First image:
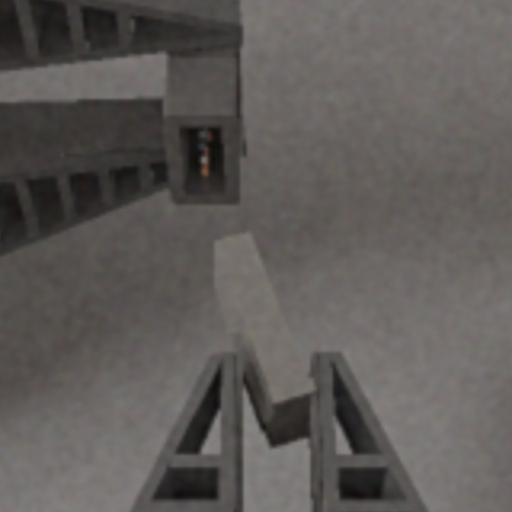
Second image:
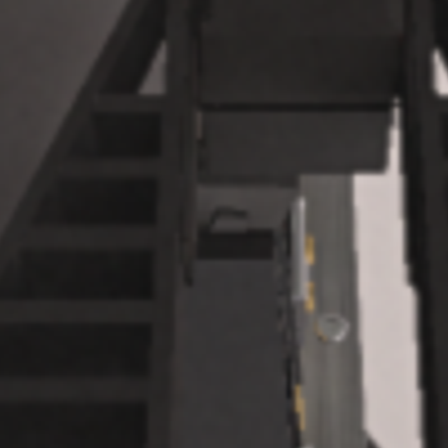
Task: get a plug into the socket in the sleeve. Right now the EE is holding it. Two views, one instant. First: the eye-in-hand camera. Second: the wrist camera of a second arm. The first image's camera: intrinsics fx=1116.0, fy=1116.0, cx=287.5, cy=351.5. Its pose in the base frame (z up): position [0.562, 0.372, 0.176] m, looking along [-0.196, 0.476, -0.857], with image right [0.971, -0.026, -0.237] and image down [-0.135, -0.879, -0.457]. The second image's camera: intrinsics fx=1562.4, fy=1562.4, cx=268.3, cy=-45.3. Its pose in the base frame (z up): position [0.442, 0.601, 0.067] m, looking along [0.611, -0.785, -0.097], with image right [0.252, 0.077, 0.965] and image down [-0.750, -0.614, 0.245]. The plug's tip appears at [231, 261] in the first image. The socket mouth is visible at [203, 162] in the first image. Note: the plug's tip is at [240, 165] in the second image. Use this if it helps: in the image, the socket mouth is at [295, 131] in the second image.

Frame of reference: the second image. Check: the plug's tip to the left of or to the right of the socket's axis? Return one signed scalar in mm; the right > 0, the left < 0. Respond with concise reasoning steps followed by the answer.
Leading end at [240, 165], socket at [295, 131]
Gap along the axis ≈ 12.9 mm
Pushed straight in, it lands at [239, 98]
Its miss has a component of 56.6 px to the left
Scale that way ≈ 10.03 px/mm
Offset = 56.6 / 10.03 = 5.6 mm
Final answer: -5.6
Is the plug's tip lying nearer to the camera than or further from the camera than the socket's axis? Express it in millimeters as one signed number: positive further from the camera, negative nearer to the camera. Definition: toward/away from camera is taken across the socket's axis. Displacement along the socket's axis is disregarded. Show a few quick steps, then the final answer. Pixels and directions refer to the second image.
The second image: leading end at [240, 165], socket at [295, 131]
The first image: leading end at [231, 261], socket at [203, 162]
Let g be the gap along the axis, d the offset away from the second image's camera, and s the offset to the right in the second image
s ≈ -5.6 mm
In the second image it looks 3.7 mm out along the axis: 0.54 g - 0.84 d - 0.03 s = 3.7
In the first image it looks 13.1 mm out along the axis: 0.74 g - 0.05 d - 0.67 s = 13.1
Solving: g = 12.9 mm, d = 4.1 mm
Final answer: 4.1
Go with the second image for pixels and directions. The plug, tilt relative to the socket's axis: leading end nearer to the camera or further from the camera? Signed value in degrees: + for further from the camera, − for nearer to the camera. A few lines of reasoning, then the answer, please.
Leading end at [240, 165]
20 mm back along its center line: [226, 201]
If it were straight, that would be at [243, 255]
The difference has a component of 49.0 px further from the camera
At about 7.51 px/mm, that's 49.0 / 7.51 = 6.5 mm
Its rear end leans asin(6.5 / 20) = 19° that way, so its leading end points nearer to the camera
Final answer: -19
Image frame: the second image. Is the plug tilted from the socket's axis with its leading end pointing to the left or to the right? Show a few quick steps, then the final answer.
Leading end at [240, 165]
20 mm back along its center line: [226, 201]
If it were straight, that would be at [243, 255]
The difference has a component of 17.0 px to the left
At about 8.48 px/mm, that's 17.0 / 8.48 = 2.0 mm
Its rear end leans asin(2.0 / 20) = 6° that way, so its leading end points to the right
Final answer: Right
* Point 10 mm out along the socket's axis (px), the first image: [200, 218]
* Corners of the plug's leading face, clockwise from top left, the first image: [212, 239], [249, 230], [248, 281], [214, 290]
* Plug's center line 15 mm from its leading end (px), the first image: [267, 354]
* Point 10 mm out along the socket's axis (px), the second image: [294, 184]
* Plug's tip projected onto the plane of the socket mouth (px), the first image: [233, 189]
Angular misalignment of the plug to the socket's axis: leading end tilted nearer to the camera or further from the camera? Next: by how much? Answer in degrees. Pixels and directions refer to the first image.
5 degrees nearer
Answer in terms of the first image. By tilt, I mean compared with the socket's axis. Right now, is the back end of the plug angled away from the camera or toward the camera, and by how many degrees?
Away from the camera, 5 degrees
